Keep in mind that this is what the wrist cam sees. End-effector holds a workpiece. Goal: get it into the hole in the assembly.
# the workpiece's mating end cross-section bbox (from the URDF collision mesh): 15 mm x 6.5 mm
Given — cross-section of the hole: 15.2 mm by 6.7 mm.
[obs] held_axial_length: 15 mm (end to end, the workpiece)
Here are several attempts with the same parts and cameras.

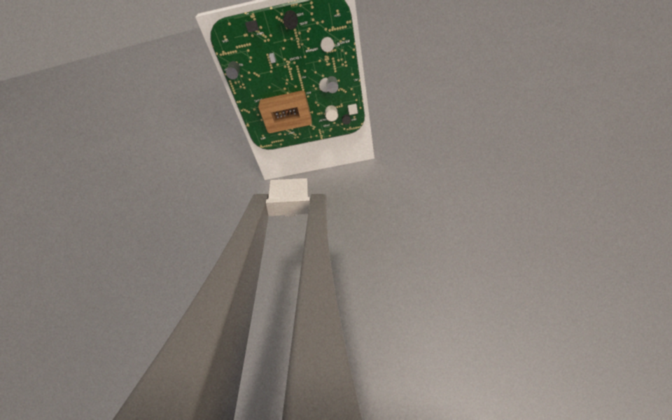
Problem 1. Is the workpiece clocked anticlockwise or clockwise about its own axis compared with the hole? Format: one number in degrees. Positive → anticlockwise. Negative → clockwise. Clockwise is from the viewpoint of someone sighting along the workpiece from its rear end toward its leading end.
-10

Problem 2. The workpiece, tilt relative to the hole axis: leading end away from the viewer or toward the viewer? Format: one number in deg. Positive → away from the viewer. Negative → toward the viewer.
0

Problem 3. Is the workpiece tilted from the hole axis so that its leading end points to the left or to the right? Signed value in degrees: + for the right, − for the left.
0
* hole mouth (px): (285, 115)

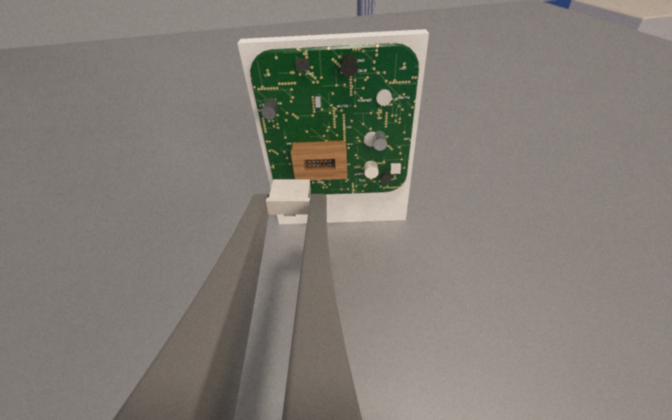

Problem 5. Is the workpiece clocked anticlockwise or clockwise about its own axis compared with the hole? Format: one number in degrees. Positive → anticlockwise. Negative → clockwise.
-3

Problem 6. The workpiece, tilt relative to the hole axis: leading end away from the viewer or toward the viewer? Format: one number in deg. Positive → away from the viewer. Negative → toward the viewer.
0

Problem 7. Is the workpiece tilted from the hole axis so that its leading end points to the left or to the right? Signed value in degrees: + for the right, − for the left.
0
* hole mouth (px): (319, 165)

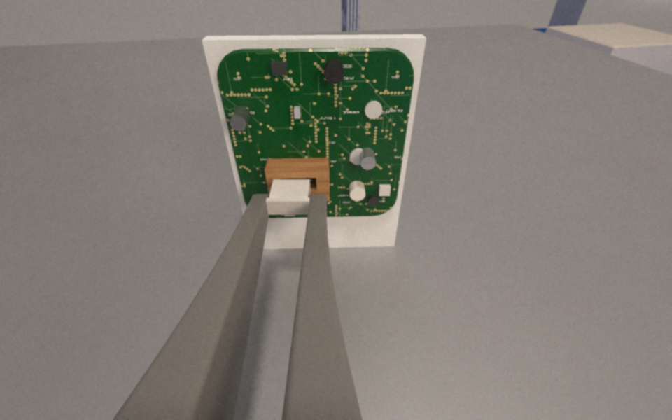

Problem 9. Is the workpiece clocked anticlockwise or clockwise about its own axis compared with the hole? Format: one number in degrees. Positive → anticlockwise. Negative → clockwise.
0

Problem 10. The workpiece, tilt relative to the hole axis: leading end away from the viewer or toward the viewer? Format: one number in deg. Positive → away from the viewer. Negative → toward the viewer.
-3

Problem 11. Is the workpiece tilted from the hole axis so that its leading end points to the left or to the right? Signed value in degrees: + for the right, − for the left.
+1
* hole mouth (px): (298, 184)

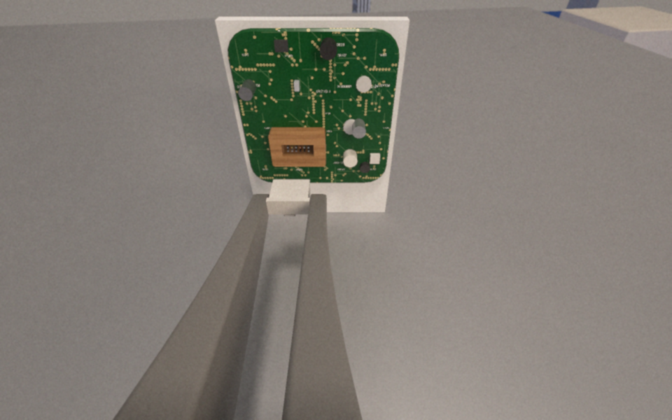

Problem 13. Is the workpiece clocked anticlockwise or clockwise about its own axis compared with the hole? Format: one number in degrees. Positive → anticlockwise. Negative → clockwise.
0

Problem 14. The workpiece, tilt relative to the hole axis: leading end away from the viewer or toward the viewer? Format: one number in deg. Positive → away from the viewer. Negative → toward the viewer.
0

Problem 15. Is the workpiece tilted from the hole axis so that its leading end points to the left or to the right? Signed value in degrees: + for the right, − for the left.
0
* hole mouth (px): (297, 151)

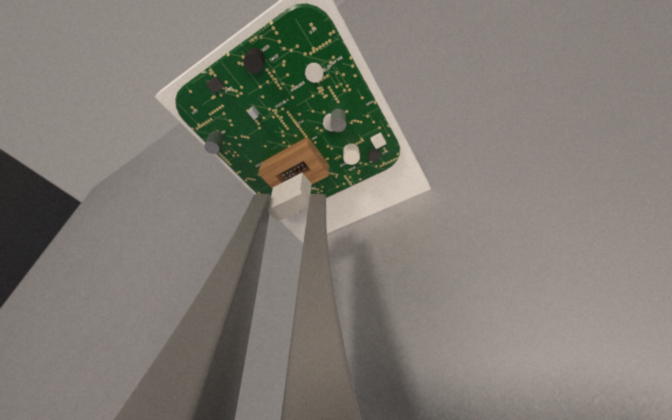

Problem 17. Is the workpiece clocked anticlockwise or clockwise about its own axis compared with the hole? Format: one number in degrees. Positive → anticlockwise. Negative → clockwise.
0

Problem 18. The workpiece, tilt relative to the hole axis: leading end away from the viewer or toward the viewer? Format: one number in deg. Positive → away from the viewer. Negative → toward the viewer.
0

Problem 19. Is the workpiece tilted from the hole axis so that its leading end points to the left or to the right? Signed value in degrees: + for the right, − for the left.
0
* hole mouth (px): (293, 173)

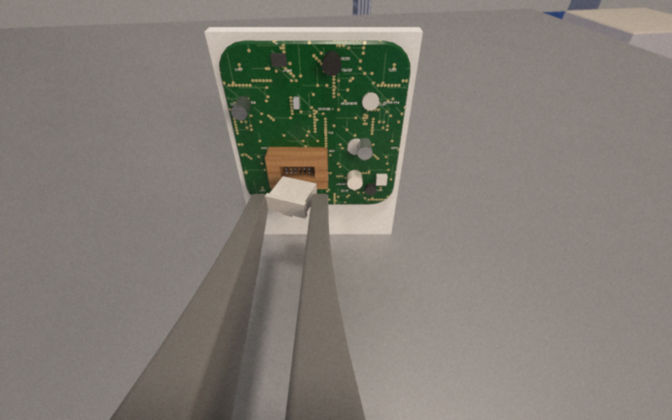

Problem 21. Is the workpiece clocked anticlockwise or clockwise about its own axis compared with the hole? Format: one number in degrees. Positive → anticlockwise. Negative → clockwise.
0

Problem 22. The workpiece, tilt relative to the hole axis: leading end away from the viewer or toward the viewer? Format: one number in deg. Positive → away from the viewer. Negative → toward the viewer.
-4

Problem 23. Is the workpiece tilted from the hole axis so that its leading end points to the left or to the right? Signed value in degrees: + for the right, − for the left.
+19
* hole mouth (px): (297, 173)

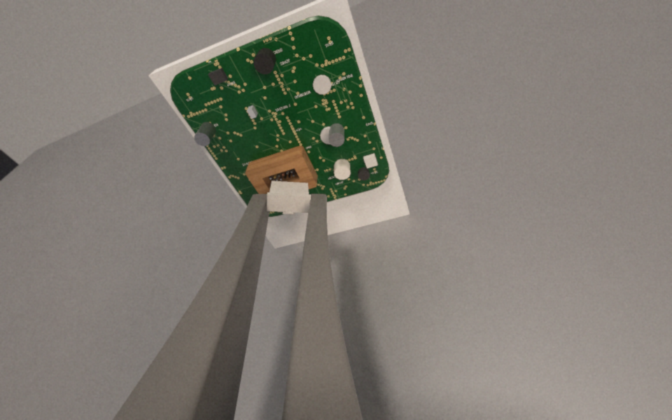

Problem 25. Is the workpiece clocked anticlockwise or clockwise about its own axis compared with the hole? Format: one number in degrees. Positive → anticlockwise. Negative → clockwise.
-27

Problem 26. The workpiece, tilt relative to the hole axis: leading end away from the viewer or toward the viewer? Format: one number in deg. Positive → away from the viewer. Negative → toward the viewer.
+15

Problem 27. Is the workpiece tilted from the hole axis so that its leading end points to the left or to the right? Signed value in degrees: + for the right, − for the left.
-2
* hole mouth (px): (281, 179)

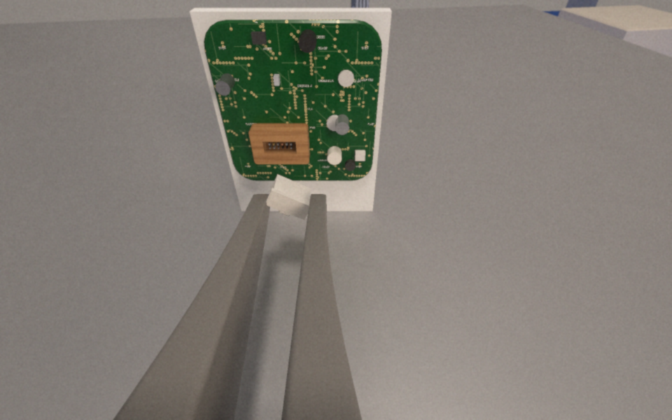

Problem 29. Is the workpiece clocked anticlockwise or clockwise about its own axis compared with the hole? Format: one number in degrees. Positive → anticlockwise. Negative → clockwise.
-27

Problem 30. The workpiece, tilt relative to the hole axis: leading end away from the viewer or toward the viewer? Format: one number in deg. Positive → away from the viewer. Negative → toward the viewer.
+9
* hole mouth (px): (279, 148)
